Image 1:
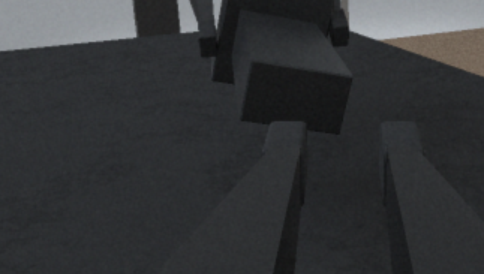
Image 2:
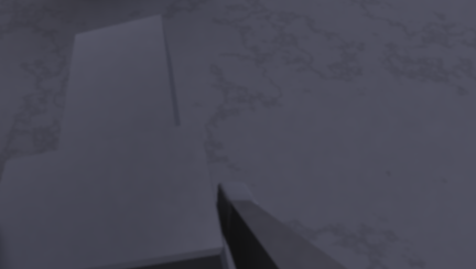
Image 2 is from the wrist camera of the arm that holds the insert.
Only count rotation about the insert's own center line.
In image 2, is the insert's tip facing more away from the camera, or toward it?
away
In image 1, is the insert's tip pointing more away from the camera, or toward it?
toward
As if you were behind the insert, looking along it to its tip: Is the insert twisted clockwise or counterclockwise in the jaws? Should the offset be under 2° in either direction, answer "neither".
counterclockwise
